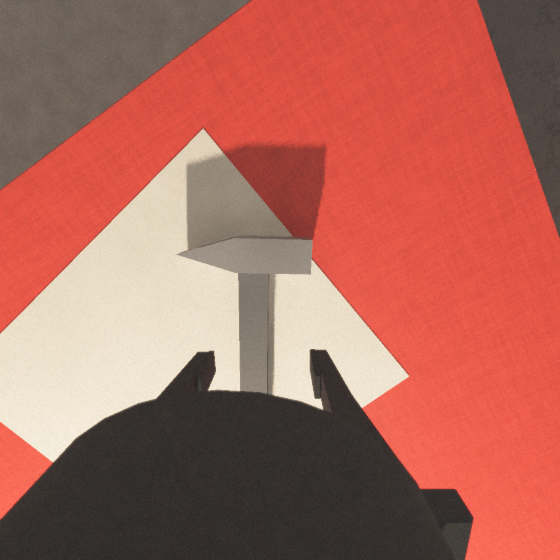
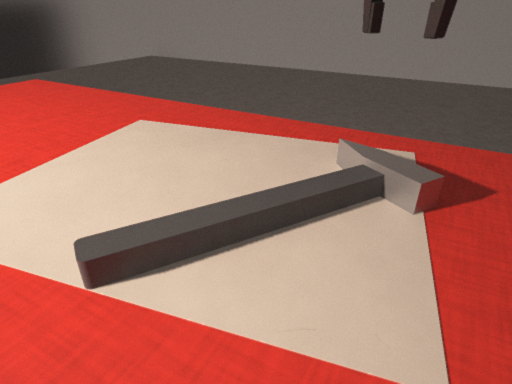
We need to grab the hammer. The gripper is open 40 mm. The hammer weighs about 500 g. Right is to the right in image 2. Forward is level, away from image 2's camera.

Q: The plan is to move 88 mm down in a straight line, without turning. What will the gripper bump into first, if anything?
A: Nothing
